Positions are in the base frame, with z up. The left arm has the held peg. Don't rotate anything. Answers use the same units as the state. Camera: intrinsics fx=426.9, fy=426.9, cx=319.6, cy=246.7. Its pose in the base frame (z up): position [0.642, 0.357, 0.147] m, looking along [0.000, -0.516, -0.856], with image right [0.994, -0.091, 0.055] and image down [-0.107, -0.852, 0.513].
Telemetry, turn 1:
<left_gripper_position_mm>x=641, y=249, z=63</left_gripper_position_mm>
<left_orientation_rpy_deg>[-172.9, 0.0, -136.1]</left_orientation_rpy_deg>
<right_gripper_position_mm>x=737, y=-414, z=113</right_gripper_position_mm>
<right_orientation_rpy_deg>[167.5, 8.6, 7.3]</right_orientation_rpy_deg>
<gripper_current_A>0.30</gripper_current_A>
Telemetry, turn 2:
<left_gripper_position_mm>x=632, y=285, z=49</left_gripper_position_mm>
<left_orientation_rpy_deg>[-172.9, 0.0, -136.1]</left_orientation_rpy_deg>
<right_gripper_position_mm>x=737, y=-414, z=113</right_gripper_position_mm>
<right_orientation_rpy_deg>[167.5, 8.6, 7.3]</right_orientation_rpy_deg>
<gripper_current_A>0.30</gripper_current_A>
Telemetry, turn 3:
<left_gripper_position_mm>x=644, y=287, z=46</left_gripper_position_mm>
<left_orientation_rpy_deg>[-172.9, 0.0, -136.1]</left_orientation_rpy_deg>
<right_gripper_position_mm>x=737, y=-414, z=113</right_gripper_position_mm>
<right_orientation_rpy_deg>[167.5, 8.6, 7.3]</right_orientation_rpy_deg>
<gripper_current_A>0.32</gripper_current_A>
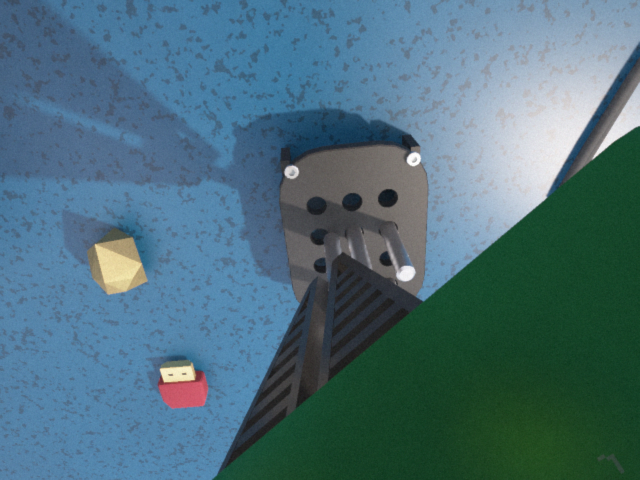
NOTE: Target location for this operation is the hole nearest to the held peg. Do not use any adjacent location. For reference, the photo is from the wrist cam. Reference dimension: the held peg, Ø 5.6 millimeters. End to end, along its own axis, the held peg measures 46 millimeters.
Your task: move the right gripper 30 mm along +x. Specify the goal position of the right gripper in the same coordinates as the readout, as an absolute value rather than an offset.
x=767, y=-414, z=113
